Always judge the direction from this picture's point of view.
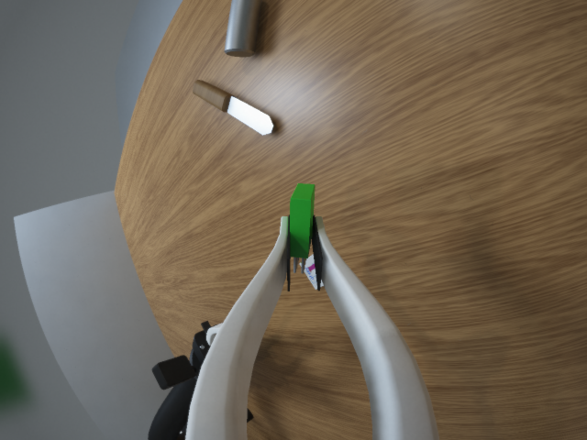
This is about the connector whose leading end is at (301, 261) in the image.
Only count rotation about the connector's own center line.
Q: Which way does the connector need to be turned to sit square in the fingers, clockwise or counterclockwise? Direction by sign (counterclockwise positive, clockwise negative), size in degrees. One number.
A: 9
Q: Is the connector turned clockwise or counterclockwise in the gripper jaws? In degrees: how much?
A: 9 degrees clockwise
